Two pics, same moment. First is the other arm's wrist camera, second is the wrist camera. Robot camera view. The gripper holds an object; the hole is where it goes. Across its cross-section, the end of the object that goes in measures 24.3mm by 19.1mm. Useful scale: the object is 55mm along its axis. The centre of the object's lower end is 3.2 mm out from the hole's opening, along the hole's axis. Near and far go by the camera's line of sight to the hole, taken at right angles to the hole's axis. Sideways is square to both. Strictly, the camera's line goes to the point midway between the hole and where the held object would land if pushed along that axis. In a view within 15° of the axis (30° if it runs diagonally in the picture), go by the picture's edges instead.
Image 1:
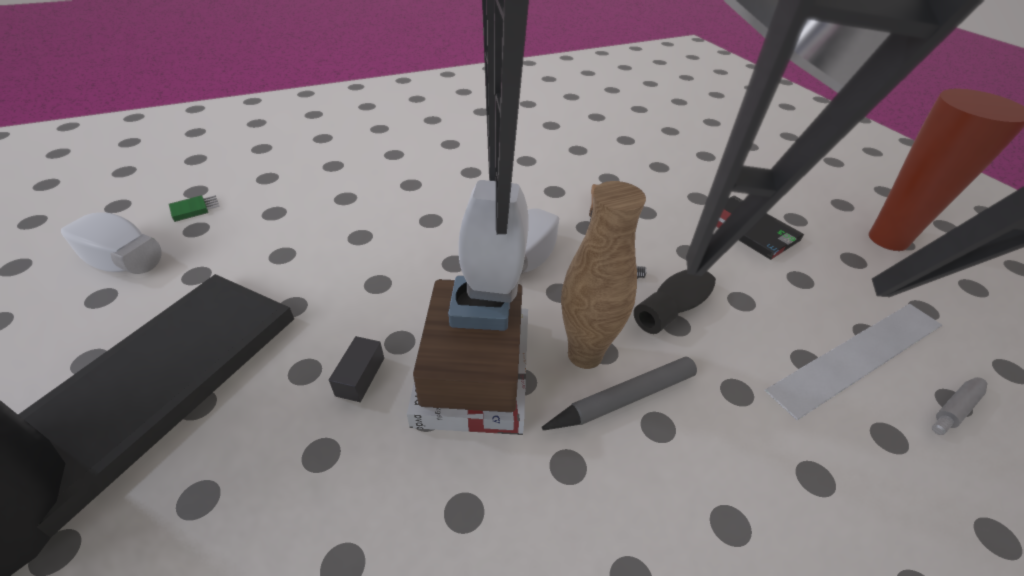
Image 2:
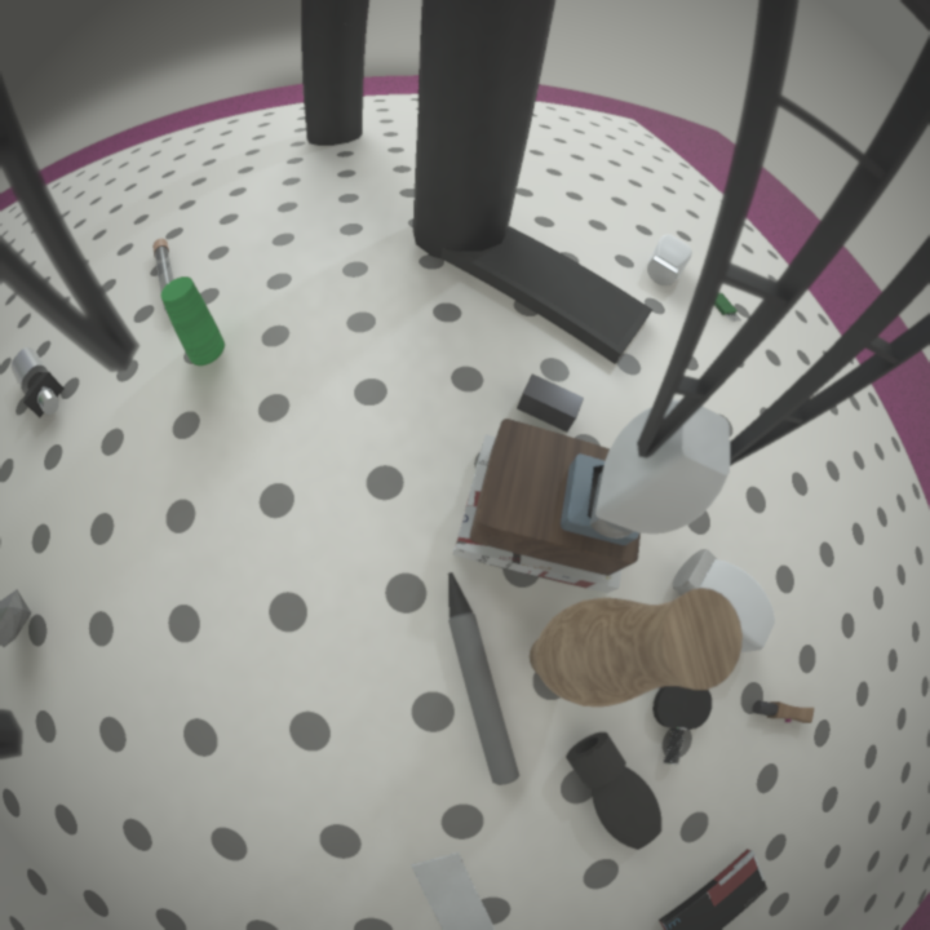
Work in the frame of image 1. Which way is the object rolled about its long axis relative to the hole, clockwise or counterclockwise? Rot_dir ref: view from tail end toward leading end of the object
clockwise
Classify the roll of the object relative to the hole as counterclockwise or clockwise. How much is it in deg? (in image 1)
clockwise, 3°
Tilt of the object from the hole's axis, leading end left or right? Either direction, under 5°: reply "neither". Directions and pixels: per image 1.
neither
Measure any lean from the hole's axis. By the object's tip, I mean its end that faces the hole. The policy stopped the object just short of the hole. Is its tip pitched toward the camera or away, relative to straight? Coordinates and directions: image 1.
Its tip is pitched toward the camera.
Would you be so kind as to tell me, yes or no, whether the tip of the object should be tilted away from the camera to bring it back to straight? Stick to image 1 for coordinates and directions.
Yes
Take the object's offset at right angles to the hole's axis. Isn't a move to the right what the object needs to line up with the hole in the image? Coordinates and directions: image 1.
No
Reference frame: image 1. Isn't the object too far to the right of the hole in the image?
Yes
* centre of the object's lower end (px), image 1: (492, 291)
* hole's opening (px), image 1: (480, 295)
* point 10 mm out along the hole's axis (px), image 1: (480, 280)
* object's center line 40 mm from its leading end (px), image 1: (495, 221)
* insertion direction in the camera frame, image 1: [-0.03, 0.72, 0.70]
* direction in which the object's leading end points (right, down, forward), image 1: [-0.06, 0.76, 0.65]
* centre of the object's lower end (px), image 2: (610, 506)
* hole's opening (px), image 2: (608, 495)
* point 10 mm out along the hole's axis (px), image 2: (619, 484)
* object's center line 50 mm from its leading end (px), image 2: (695, 444)
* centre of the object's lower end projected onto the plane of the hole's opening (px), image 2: (607, 509)
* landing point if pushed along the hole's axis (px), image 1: (492, 296)
